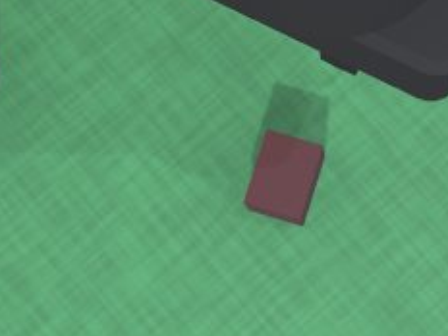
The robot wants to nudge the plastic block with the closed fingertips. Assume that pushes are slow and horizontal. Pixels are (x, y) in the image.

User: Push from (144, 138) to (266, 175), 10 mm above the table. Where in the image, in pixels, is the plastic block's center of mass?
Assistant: (285, 178)

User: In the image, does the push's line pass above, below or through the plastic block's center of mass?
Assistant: Through it

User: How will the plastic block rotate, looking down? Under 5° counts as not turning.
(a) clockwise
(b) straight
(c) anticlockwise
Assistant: b
